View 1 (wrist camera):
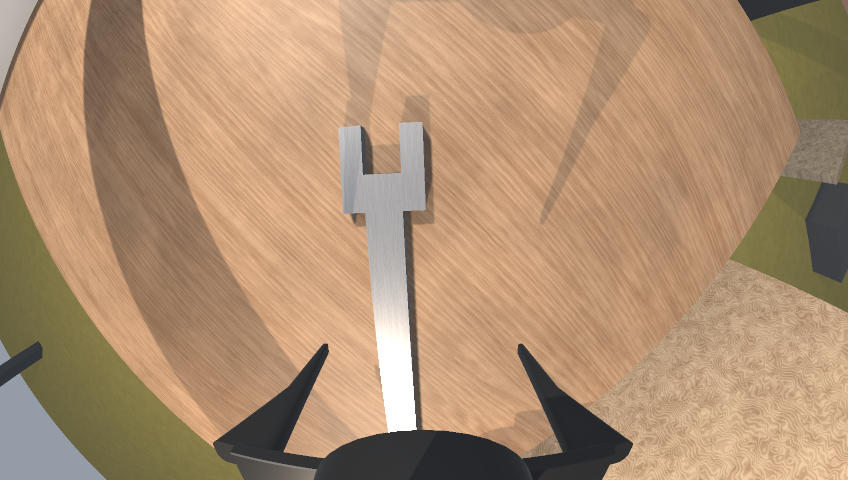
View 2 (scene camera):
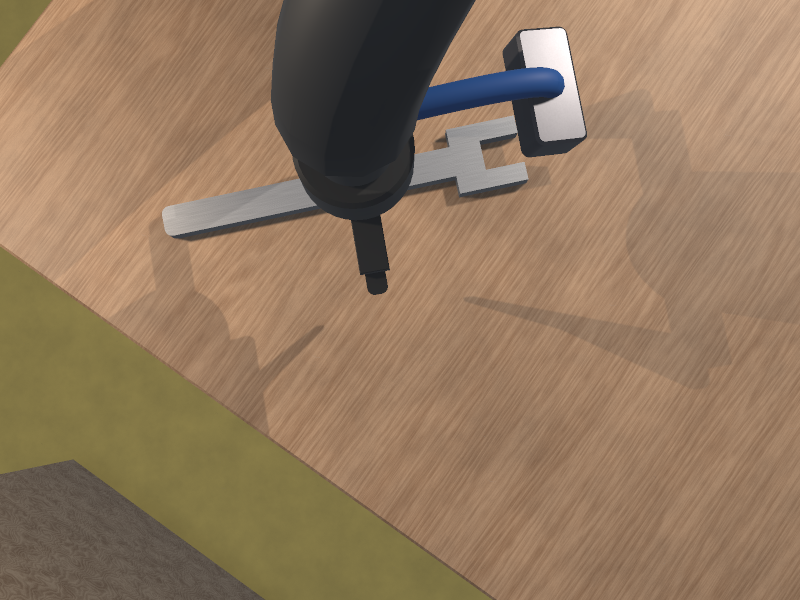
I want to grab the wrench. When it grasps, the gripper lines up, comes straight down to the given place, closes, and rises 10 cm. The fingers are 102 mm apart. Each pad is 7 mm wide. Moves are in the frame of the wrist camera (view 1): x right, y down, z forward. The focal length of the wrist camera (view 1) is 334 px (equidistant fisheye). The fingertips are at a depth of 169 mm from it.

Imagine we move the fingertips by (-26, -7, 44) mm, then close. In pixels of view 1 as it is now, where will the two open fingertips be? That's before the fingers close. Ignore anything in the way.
(309, 316) and (462, 319)

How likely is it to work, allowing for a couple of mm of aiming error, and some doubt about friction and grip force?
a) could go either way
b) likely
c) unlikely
b
